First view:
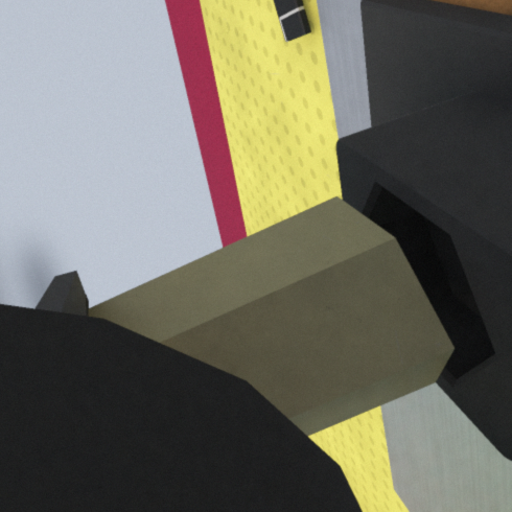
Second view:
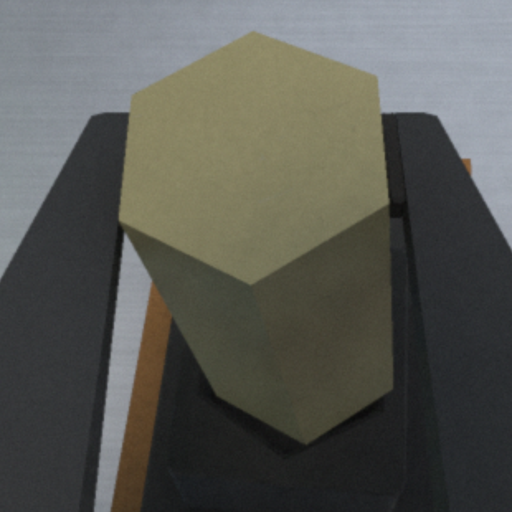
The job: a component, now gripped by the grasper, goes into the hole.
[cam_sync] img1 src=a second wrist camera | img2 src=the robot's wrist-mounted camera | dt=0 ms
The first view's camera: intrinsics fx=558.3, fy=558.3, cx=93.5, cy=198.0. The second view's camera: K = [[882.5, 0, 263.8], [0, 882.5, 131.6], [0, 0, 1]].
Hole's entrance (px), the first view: (413, 283)
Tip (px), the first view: (384, 286)
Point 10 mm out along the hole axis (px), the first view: (356, 303)
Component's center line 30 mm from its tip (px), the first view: (219, 359)
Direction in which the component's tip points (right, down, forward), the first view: [0.90, -0.42, -0.07]
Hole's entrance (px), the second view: (293, 352)
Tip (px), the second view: (303, 343)
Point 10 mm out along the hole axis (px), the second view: (294, 331)
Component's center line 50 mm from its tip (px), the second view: (265, 199)
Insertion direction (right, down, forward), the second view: [0.02, 0.55, 0.83]
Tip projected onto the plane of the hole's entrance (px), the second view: (302, 353)
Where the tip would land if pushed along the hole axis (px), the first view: (413, 276)
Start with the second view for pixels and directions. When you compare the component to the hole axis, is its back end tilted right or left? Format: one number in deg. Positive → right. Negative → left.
-6
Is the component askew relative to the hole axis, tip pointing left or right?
Right
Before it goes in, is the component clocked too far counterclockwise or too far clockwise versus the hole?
counterclockwise
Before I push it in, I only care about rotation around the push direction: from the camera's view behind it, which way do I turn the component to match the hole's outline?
Clockwise
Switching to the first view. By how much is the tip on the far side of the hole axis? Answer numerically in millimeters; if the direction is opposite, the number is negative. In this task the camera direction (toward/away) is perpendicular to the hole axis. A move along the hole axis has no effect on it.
-1.1
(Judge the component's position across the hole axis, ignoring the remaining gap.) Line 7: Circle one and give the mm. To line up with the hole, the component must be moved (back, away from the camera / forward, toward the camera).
Back, away from the camera, 1.1 mm
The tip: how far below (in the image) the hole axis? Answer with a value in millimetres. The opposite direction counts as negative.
-1.0
